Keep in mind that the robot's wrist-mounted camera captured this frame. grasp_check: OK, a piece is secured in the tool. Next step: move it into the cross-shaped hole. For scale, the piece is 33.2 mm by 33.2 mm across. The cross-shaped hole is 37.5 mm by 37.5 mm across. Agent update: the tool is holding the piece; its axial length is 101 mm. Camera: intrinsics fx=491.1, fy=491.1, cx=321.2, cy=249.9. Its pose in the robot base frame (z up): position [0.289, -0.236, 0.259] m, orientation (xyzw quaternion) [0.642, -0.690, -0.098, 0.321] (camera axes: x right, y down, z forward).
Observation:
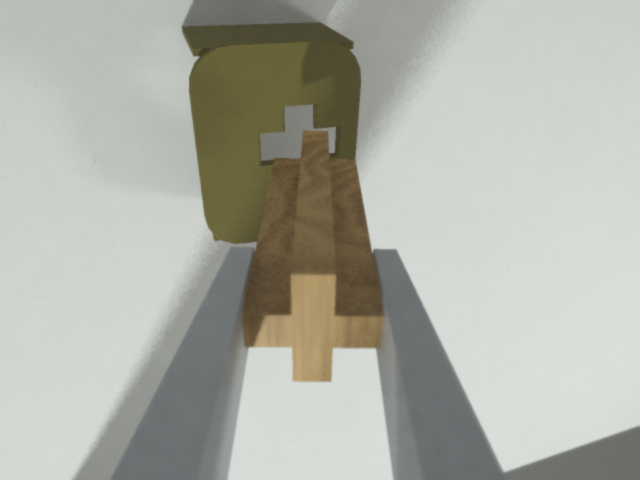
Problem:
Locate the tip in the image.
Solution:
(314,170)
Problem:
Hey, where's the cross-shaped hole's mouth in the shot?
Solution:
(300,145)
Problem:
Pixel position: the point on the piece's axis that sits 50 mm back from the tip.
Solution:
(314,228)
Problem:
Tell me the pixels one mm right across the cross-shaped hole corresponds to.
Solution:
2.1
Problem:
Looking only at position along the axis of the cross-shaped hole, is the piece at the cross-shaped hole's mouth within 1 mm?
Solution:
no
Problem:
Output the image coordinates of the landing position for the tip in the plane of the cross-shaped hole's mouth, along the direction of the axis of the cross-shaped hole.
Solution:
(293,141)
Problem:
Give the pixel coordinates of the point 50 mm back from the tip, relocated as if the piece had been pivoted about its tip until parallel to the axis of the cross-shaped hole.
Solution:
(360,232)
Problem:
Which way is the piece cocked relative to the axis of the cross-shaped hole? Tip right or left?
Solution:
right
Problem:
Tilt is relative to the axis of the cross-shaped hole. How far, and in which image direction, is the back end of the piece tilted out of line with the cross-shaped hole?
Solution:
18° to the left
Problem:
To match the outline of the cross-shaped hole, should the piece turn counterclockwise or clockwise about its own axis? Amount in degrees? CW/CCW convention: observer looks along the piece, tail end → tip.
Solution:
0 deg
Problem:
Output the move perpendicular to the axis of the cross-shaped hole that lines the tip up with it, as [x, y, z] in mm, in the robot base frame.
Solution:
[-2.6, -3.2, 0.0]
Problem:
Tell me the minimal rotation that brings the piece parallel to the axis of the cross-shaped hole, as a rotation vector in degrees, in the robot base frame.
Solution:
[18, -3, 0]
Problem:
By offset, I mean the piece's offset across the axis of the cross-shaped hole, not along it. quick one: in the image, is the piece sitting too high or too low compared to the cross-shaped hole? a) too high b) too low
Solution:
a
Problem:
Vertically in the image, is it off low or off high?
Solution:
High
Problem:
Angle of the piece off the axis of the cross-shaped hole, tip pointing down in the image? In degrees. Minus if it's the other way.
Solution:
4
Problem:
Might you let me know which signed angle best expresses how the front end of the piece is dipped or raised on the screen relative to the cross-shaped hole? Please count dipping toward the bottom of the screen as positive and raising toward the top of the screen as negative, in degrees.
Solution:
+4°
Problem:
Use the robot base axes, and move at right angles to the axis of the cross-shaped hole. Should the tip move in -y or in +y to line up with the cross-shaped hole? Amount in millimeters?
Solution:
-y, 3.2 mm
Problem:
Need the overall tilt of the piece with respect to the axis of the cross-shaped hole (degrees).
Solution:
19 deg
